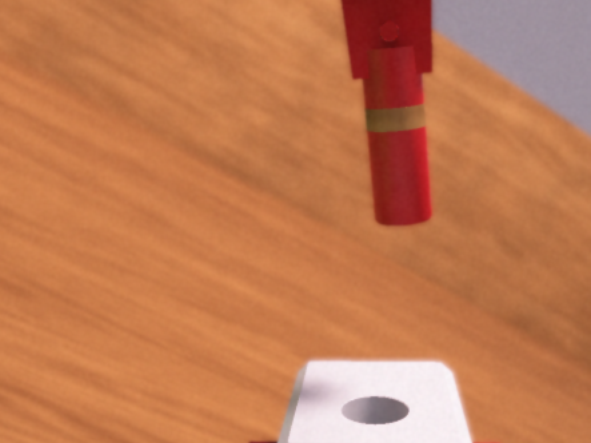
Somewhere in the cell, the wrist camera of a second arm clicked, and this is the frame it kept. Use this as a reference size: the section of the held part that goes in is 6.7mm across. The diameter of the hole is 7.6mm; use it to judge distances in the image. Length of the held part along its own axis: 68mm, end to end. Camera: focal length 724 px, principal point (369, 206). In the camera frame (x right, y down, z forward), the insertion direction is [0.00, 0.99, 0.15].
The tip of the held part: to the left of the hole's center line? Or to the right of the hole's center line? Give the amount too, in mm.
Right, 3 mm
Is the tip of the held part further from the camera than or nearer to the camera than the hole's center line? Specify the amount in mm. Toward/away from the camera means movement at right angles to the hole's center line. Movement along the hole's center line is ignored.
Further, 5 mm
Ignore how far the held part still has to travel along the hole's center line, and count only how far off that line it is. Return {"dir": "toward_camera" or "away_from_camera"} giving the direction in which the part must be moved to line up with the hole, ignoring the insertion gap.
{"dir": "toward_camera"}
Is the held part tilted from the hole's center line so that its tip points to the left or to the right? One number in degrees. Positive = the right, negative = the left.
+5.2
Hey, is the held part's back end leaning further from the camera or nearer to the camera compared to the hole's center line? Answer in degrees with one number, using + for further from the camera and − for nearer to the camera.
-5.1
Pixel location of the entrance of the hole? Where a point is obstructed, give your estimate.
(374, 409)
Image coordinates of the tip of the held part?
(403, 218)
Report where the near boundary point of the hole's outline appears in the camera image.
(374, 424)
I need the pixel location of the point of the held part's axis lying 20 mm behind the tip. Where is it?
(389, 41)
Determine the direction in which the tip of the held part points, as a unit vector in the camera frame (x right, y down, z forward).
[0.09, 0.97, 0.23]
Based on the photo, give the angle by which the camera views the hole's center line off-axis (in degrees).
66.0 degrees
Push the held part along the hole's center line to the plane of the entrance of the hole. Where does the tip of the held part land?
(401, 392)
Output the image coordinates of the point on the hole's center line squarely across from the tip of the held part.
(375, 225)
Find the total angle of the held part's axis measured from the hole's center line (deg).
7.3 degrees
